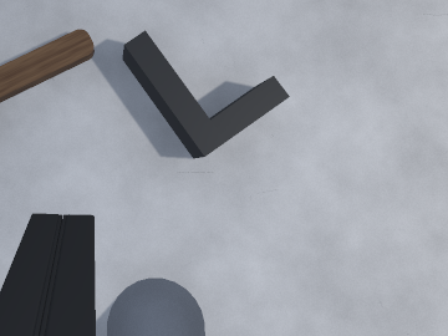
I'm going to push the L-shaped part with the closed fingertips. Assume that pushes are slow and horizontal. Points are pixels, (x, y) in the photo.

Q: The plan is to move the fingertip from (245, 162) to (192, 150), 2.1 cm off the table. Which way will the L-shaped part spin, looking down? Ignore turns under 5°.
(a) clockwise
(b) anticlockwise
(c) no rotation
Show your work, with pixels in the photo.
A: In the photo, it goes mostly left.
The center of mass is at (196, 102).
The push's line passes below the center of mass.
Pushing left, below the center of mass, turns it clockwise.
Answer: a
